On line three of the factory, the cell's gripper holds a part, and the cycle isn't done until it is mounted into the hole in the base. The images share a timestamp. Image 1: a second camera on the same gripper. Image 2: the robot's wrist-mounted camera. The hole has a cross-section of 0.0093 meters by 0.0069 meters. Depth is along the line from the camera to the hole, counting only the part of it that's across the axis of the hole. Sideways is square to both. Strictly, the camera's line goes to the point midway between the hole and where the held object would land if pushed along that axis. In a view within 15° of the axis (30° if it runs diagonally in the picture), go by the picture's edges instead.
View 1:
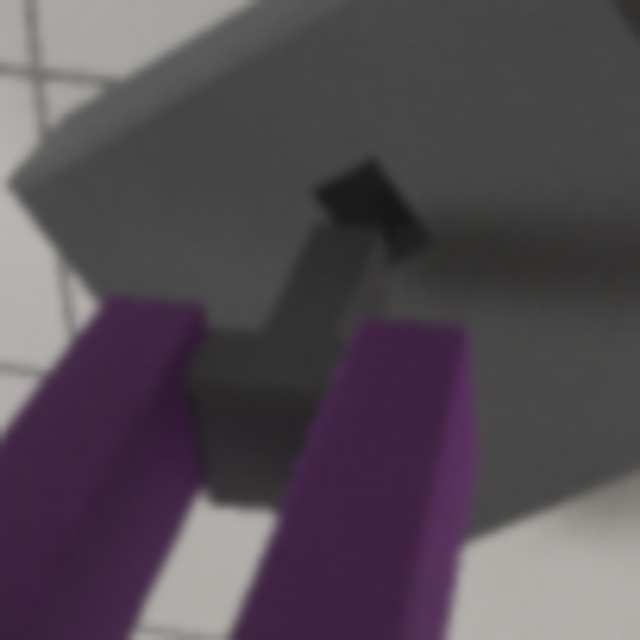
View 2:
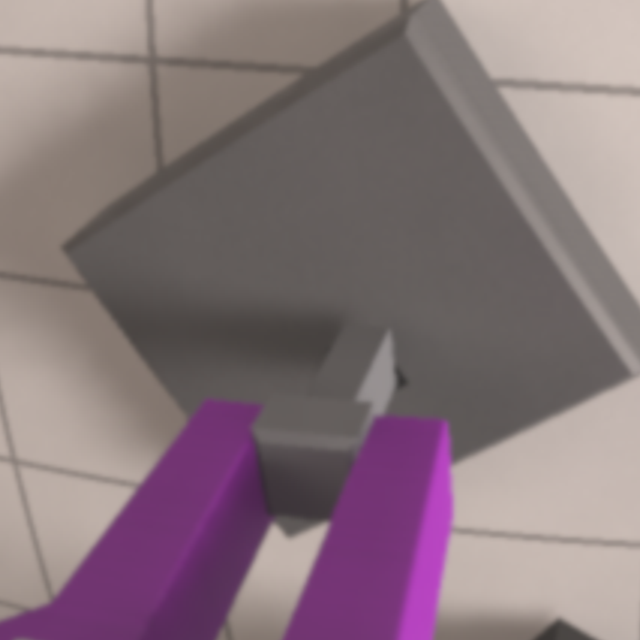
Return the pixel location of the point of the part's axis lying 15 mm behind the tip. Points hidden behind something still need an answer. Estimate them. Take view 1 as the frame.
(308, 366)
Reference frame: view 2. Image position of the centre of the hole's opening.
(367, 366)
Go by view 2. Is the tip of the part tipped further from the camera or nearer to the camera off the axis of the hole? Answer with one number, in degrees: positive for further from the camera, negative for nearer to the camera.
0
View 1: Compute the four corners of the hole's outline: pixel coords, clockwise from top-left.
(309, 191), (373, 156), (437, 243), (373, 275)
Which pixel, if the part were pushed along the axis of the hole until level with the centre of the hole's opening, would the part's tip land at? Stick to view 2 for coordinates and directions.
(375, 344)
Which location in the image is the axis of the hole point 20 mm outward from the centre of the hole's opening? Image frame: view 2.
(325, 454)
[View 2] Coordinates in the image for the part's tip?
(370, 355)
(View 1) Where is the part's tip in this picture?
(353, 267)
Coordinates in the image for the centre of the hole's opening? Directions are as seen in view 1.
(373, 217)
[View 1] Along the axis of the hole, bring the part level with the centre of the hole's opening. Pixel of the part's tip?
(361, 250)
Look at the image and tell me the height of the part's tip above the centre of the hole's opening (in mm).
2.9
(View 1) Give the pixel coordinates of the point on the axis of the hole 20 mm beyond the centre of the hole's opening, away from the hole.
(313, 347)
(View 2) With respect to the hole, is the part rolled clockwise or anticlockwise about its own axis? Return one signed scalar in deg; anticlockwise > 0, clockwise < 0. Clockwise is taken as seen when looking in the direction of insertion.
-32
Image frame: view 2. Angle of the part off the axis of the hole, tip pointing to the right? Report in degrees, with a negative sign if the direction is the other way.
0
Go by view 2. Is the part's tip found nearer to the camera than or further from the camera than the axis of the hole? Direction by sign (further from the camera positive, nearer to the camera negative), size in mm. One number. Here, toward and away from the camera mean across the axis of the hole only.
-3.6
